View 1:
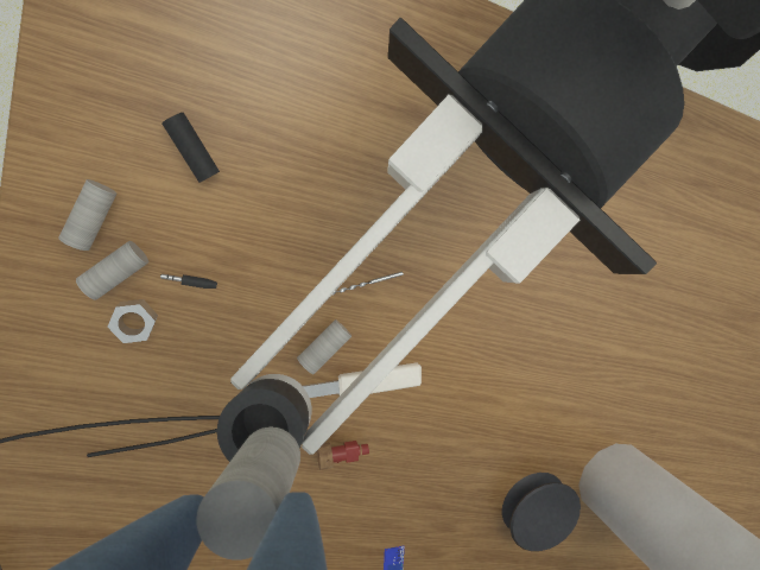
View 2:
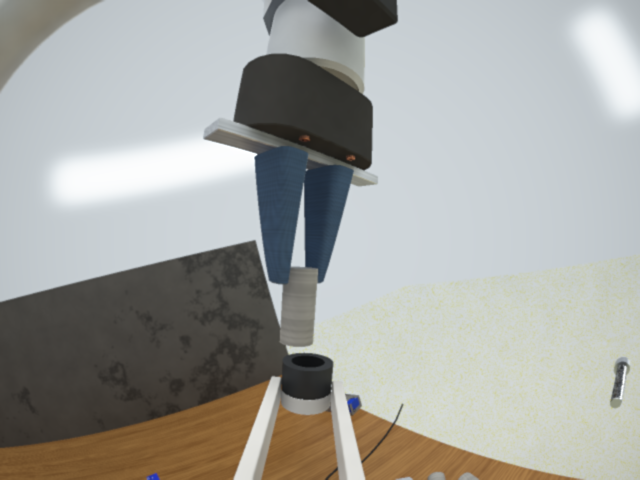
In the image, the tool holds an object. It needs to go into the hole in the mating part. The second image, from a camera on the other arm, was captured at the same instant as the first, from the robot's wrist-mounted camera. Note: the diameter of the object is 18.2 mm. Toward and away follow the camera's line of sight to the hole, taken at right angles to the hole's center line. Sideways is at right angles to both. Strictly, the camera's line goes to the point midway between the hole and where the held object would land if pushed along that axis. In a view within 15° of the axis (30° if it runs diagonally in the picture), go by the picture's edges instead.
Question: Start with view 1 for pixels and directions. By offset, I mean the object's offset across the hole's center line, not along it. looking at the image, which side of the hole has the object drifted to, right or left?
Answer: right

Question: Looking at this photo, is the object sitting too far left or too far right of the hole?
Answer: It's sitting too far right.

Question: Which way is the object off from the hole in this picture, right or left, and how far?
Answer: Right, 7.0 mm
